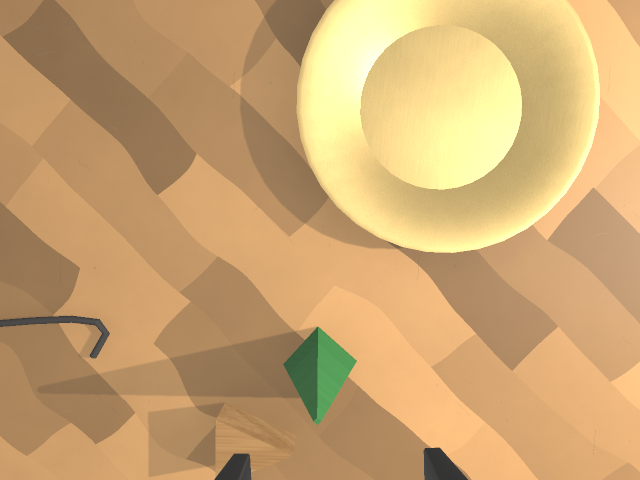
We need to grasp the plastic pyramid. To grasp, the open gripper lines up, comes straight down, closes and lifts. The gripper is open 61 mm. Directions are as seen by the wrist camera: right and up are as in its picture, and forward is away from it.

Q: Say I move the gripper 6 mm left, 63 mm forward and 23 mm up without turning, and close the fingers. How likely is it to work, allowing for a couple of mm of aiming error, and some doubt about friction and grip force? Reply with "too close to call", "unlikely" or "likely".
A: unlikely
